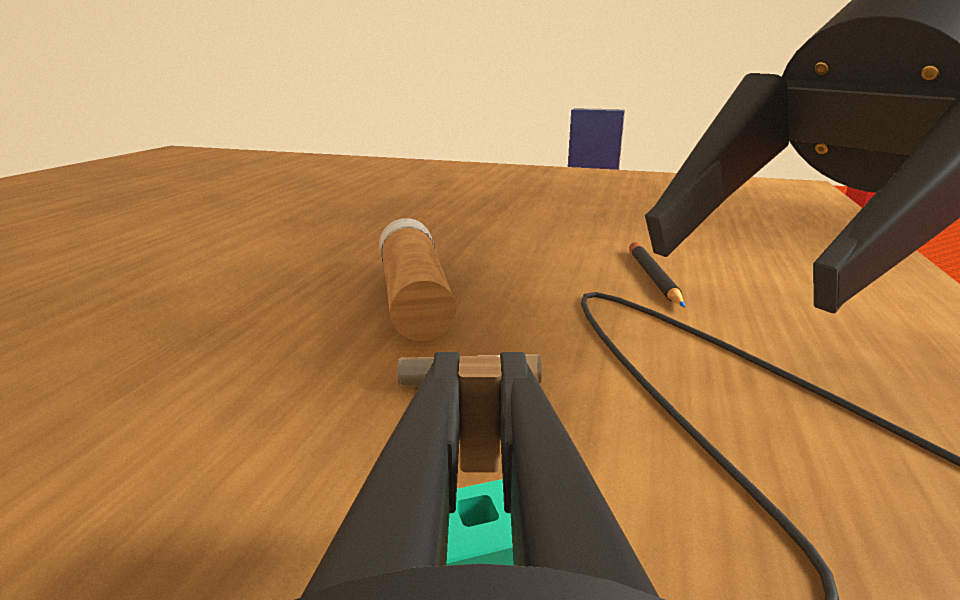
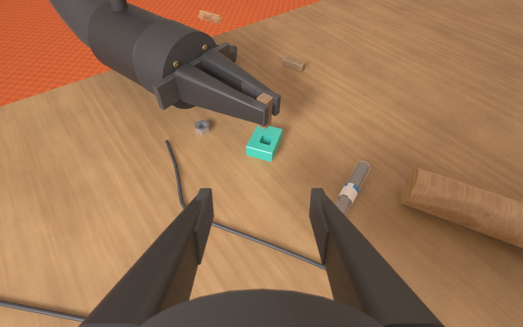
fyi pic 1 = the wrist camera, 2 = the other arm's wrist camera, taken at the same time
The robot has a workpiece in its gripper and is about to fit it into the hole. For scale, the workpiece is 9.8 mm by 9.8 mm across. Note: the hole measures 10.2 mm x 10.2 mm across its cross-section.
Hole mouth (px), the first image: [477, 510]
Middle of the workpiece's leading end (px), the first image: [479, 459]
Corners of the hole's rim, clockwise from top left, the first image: [453, 501], [489, 493], [500, 519], [464, 528]
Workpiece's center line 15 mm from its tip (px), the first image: [479, 409]
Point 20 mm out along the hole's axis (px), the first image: [477, 449]
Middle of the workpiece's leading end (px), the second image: [264, 123]
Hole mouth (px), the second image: [266, 140]
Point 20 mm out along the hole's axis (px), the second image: [266, 123]
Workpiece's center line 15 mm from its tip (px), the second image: [264, 110]
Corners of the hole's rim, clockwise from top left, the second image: [262, 134], [273, 137], [269, 145], [259, 142]
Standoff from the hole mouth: 18.9 mm
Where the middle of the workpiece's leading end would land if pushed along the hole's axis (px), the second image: [263, 139]
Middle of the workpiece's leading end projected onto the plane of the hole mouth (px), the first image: [479, 516]
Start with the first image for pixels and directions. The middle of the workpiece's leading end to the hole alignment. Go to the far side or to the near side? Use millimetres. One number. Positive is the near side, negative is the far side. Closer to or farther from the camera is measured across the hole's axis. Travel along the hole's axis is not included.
-2.4
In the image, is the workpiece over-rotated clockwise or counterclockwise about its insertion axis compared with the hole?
clockwise
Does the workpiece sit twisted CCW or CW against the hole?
It sits twisted 17° CW.
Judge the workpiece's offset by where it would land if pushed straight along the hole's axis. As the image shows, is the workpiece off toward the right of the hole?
Yes
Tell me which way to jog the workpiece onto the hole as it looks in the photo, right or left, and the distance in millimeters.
Left, 0.7 millimeters
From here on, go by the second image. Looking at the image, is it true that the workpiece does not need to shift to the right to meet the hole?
No
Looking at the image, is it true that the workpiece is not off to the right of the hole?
Yes
